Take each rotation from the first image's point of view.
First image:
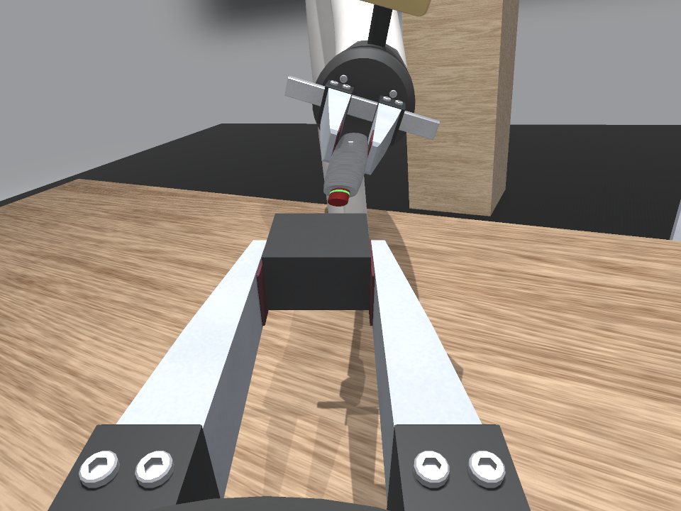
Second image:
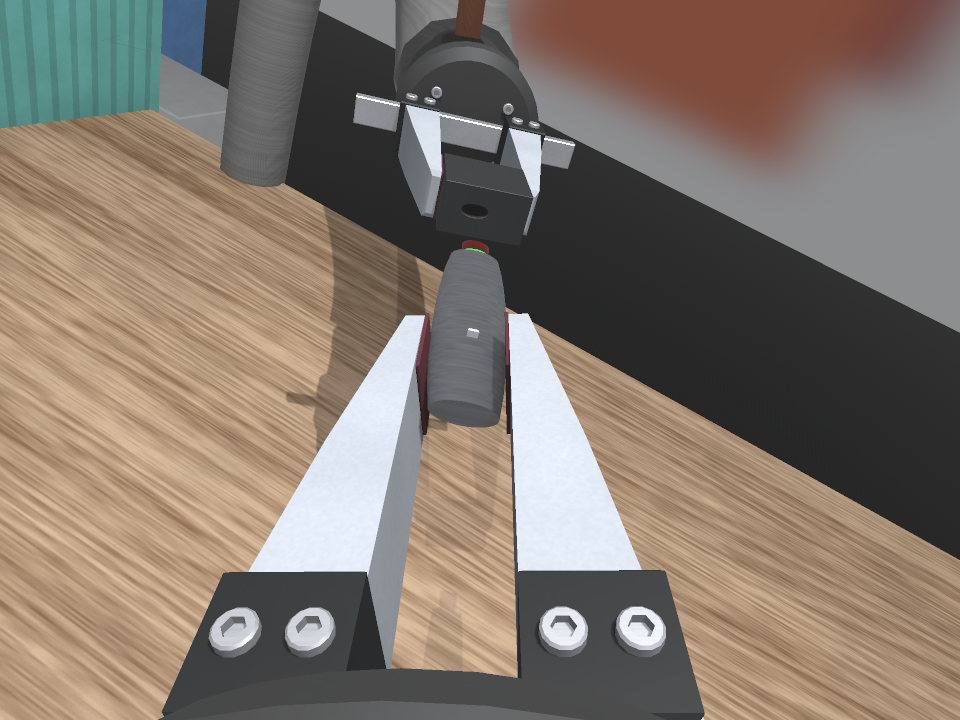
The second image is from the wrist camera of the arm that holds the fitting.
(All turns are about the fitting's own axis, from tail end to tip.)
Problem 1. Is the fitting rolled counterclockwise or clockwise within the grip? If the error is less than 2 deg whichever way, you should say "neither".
counterclockwise

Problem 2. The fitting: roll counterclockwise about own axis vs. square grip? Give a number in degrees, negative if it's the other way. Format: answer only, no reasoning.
15
